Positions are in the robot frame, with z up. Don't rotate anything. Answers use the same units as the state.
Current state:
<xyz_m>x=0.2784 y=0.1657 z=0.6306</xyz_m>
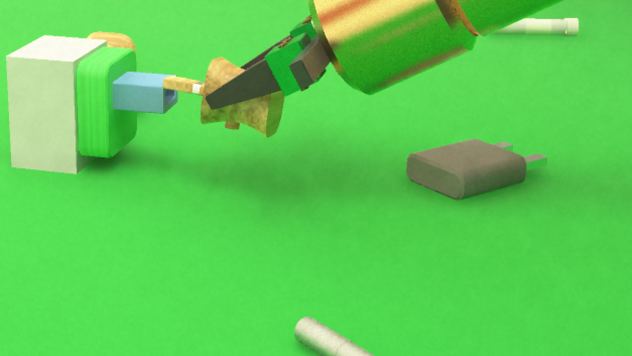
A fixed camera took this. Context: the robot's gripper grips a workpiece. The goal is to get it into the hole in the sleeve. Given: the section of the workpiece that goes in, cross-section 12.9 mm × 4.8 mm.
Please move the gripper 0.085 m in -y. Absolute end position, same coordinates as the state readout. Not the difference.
x=0.2784 y=0.0807 z=0.6306
